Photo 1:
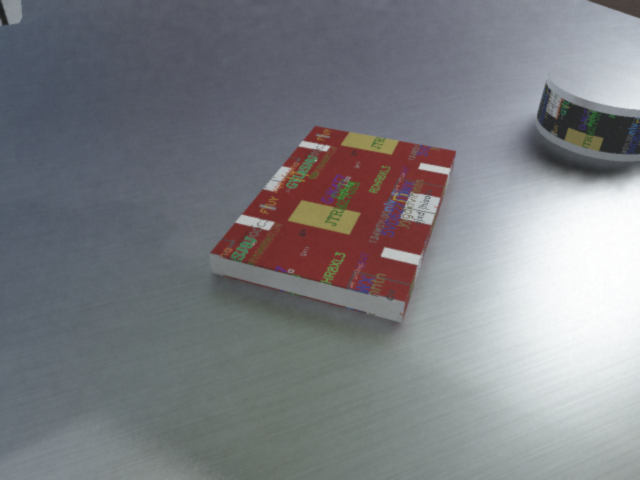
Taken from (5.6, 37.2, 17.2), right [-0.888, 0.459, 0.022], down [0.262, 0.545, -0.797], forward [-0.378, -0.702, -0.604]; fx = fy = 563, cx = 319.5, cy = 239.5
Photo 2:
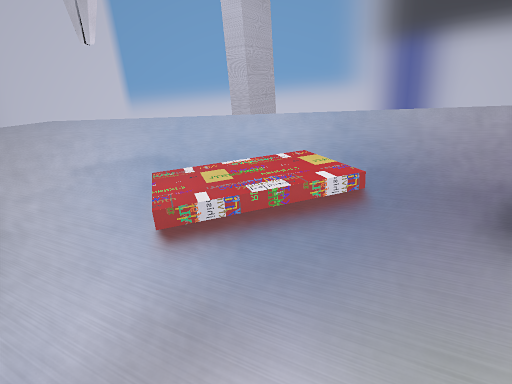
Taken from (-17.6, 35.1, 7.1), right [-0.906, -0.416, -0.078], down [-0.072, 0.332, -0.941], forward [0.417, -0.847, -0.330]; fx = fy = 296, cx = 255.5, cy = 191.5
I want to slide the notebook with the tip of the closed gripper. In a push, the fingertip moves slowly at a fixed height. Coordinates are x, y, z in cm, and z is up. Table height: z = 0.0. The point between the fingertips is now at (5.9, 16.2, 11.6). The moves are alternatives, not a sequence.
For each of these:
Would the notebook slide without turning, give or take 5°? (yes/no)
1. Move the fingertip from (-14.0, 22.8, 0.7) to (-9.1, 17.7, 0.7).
yes
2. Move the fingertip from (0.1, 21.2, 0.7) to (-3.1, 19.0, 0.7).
yes
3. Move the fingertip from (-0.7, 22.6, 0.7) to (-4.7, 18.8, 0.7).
yes
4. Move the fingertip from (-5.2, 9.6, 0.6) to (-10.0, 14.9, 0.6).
no
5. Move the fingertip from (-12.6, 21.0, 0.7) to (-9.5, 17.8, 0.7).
yes
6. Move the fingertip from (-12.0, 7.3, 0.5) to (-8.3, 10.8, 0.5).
no
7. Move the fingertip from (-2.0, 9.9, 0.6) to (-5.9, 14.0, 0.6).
yes
